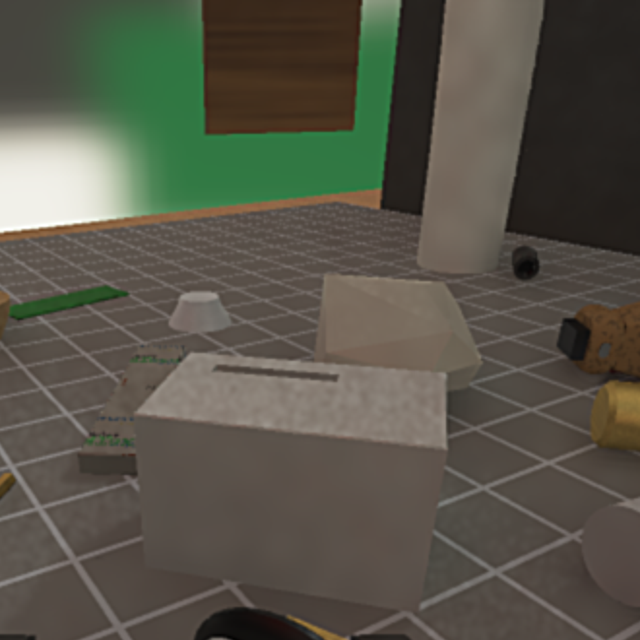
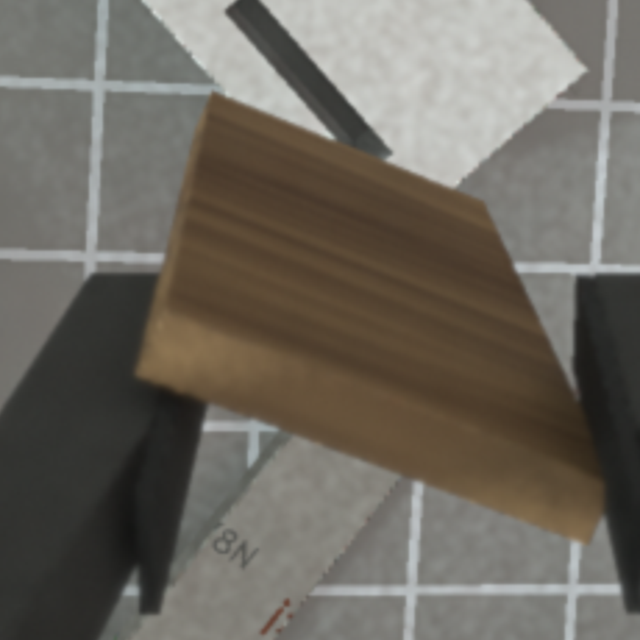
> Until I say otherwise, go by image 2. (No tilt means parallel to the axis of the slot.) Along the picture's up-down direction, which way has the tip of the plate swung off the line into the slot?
Upward
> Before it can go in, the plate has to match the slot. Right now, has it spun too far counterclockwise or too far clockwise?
counterclockwise
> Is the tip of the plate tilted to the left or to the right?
The tip is tilted to the right.
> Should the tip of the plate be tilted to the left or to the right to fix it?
The tip should be tilted to the left.
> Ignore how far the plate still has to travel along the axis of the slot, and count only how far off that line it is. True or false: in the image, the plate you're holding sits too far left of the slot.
False
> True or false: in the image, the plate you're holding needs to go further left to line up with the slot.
True
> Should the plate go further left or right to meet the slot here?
left
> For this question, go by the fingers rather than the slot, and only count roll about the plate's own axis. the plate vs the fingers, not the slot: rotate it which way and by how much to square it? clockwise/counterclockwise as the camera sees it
counterclockwise, 24°
